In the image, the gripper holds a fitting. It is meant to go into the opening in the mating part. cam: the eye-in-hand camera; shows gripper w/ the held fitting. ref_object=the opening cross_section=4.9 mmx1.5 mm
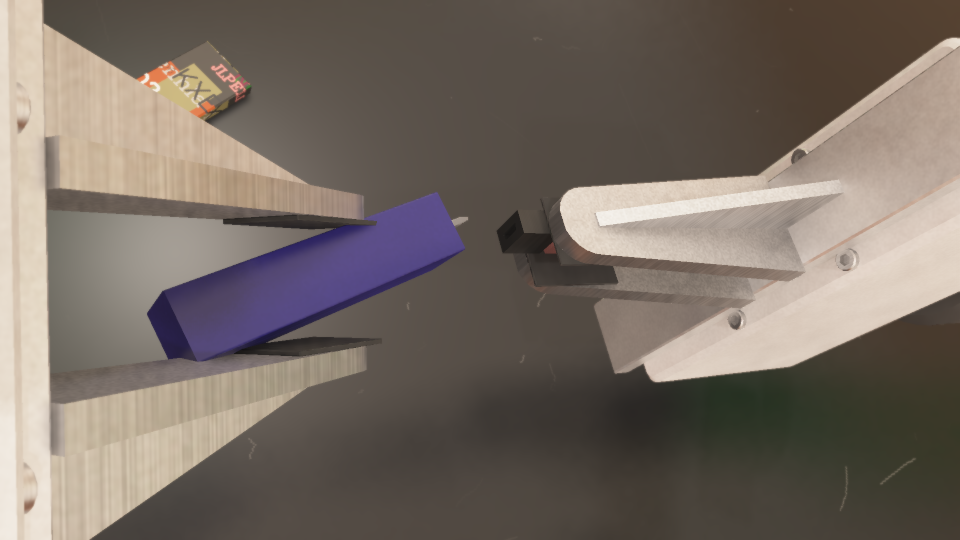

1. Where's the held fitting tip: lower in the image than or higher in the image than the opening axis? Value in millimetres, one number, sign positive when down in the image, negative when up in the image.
-2.2
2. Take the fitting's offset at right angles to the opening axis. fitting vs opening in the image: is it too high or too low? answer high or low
high
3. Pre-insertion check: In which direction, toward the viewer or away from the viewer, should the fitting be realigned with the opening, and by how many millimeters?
Toward the viewer, 2.3 mm
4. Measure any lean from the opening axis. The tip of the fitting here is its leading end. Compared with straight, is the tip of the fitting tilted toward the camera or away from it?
The tip is tilted 10° away from the camera.
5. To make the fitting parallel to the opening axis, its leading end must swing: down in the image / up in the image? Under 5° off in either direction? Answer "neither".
down
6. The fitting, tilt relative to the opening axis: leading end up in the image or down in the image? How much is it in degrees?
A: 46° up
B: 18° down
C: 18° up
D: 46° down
C
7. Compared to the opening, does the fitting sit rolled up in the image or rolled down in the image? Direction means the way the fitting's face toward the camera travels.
down
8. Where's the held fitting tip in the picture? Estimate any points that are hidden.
(465, 219)
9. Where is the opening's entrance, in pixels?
(509, 231)
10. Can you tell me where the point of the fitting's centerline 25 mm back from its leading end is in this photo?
(358, 262)
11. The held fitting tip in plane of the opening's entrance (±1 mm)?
no
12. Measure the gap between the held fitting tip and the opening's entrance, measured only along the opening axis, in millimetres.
8.6
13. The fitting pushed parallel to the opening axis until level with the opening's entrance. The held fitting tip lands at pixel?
(503, 220)
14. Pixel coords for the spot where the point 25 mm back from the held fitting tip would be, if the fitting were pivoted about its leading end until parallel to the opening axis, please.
(341, 217)
